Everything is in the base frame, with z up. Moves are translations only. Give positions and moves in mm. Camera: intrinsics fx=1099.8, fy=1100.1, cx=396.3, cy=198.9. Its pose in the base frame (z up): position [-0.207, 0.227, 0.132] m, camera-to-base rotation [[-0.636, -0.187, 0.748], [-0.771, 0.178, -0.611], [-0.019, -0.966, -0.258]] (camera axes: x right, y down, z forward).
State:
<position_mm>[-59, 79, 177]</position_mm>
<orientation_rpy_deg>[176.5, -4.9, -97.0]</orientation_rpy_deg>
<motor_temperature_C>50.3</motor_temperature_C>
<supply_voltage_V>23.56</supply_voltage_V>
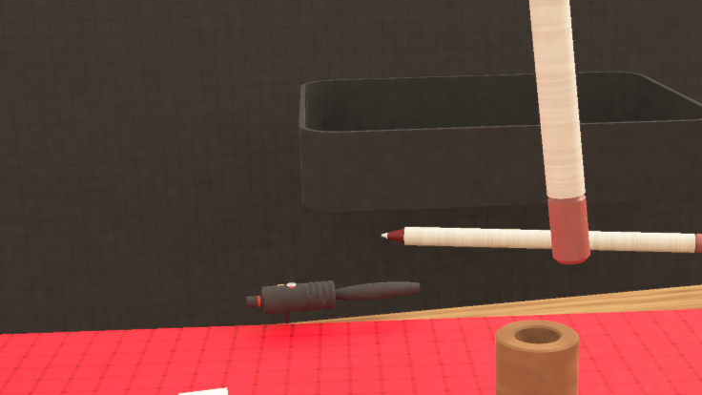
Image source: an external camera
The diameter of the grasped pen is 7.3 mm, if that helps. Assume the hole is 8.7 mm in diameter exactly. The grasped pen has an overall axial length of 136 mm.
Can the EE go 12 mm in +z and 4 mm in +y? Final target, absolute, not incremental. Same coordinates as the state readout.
[-59, 83, 189]
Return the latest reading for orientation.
[176.5, -4.9, -97.0]
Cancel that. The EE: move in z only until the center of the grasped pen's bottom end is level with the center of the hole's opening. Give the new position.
[-59, 79, 165]
